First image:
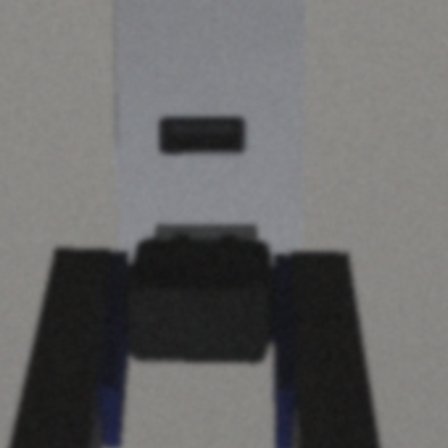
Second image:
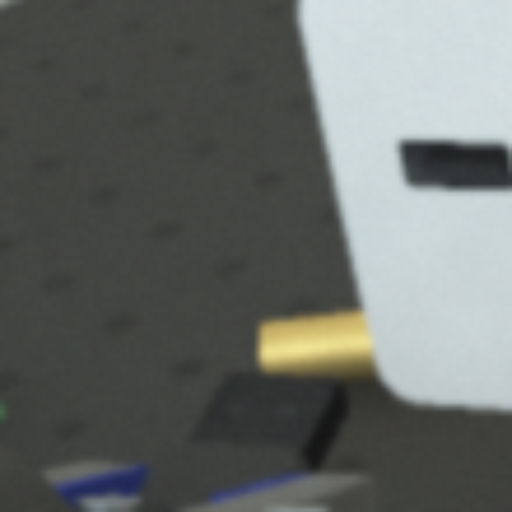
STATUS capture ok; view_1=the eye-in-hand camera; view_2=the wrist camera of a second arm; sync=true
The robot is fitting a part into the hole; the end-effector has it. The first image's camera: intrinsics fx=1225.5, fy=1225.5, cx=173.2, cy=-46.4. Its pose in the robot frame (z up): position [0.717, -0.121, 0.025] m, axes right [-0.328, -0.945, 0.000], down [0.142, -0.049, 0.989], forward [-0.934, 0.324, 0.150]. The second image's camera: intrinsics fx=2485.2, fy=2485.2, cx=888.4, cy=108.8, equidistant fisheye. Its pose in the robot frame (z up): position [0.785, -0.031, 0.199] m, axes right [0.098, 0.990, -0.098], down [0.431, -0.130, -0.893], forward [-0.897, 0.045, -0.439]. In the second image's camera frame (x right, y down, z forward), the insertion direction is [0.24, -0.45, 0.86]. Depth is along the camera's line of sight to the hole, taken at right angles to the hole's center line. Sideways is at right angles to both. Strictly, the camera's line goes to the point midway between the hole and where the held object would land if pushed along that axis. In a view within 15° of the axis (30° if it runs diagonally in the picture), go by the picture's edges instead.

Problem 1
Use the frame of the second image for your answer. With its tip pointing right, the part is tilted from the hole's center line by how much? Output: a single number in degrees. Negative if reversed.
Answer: -7
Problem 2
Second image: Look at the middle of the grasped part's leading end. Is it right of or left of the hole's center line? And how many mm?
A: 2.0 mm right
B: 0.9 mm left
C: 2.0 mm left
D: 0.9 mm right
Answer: D
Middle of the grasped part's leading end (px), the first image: (206, 242)
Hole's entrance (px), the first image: (201, 135)
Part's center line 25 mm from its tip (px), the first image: (199, 312)
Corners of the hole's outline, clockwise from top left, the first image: (161, 120), (242, 120), (241, 150), (161, 150)
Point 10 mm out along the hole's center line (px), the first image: (203, 156)
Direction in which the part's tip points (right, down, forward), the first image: [0.06, -0.04, 1.00]
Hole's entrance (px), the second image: (457, 165)
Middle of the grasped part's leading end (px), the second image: (288, 390)
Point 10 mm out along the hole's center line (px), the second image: (421, 210)
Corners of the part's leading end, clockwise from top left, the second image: (226, 369), (340, 373), (352, 410), (239, 406)
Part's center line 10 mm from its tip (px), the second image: (251, 459)
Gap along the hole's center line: 44.1 mm
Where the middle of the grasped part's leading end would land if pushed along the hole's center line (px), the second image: (463, 170)
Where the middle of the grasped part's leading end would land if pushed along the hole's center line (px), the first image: (197, 131)
